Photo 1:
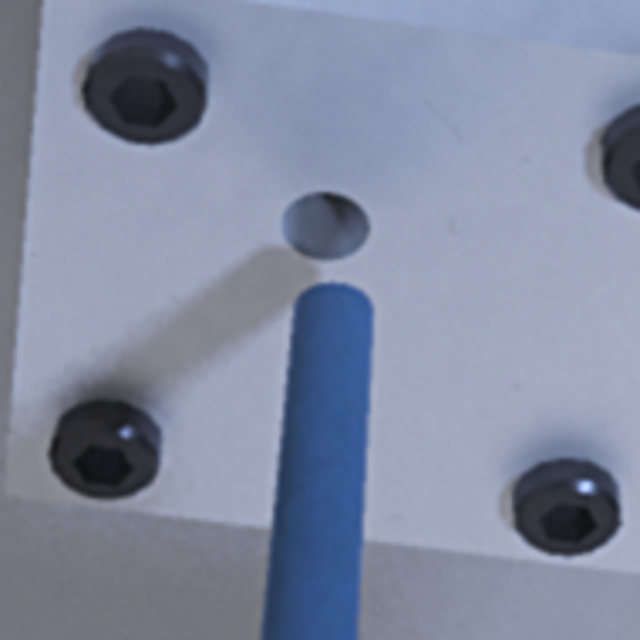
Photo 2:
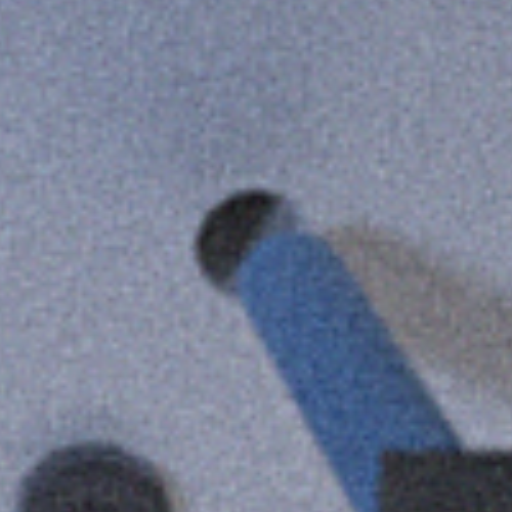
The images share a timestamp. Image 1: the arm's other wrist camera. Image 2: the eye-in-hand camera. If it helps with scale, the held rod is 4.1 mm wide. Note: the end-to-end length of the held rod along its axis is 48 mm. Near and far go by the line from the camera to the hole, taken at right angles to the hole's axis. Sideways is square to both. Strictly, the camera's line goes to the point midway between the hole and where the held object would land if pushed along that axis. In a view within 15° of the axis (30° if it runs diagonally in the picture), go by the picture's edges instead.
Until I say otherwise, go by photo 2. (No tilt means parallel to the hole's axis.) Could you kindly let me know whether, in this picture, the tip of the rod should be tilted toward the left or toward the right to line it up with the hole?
The tip should be tilted toward the right.

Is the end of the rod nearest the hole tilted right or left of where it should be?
left

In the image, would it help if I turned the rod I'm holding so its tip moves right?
Yes

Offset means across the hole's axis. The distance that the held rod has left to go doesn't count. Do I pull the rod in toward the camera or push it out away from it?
Push it out away from the camera, 0.7 mm.

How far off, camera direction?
0.7 mm too close to the camera.

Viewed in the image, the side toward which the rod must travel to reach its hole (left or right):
Left

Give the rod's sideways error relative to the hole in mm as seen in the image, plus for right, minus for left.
+0.6 mm
